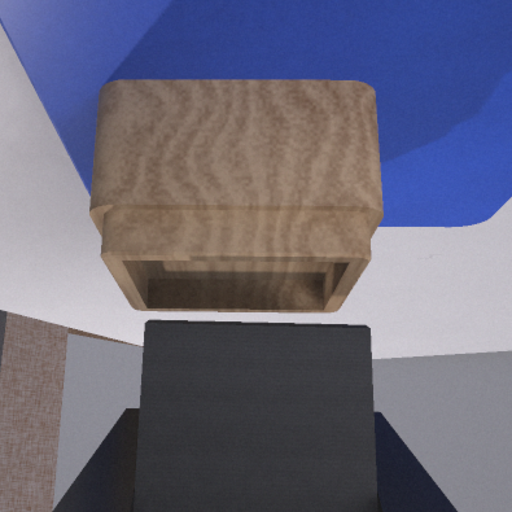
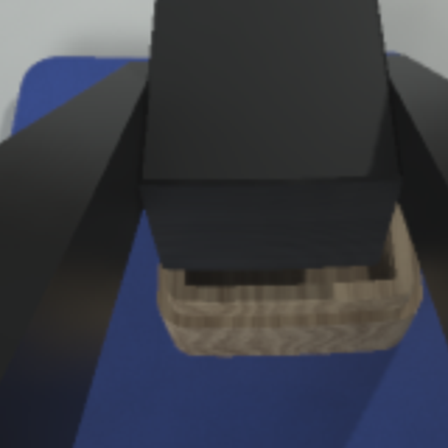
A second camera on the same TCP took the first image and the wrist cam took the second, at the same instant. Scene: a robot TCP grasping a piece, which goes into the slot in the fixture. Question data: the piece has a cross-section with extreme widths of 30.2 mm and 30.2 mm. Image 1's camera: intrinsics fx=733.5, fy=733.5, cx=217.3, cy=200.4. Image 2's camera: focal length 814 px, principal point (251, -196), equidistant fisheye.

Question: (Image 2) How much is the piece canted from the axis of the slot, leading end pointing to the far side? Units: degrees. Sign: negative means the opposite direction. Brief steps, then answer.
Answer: Leading end at (268, 180)
20 mm back along its center line: (268, 111)
If it were straight, that would be at (266, 114)
The difference has a component of 3.0 px to the far side
At about 6.4 px/mm, that's 3.0 / 6.4 = 0.5 mm
Its tail end leans asin(0.5 / 20) = 1° that way, so its leading end points to the near side
So: -1
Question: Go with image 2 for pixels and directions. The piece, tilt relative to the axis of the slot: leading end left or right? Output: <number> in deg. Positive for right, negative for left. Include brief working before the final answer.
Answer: Leading end at (268, 180)
20 mm back along its center line: (268, 111)
If it were straight, that would be at (266, 114)
The difference has a component of 2.0 px right
At about 7.65 px/mm, that's 2.0 / 7.65 = 0.3 mm
Its tail end leans asin(0.3 / 20) = 1° that way, so its leading end points left
So: -1
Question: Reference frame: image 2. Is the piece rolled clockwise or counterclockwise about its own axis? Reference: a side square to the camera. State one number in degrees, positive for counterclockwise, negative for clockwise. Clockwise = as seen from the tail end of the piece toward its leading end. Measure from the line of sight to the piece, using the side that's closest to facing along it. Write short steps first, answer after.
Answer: Across its leading end, its midline runs from (171, 180) to (364, 176)
Square to the camera, that would run from (171, 178) to (365, 178)
So it's rolled about 1° counterclockwise
So: 1
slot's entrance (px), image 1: (235, 288)
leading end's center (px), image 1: (254, 338)
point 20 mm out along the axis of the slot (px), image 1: (234, 419)
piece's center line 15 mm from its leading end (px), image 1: (253, 441)
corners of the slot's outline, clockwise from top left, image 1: (121, 260), (349, 262), (323, 310), (147, 308)
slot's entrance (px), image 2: (287, 194)
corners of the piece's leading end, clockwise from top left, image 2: (176, 102), (356, 98), (373, 263), (166, 267)
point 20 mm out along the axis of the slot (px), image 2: (288, 134)
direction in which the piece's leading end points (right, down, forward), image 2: [0.01, 0.81, 0.59]
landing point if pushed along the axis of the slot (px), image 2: (268, 202)
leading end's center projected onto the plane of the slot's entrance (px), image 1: (254, 286)
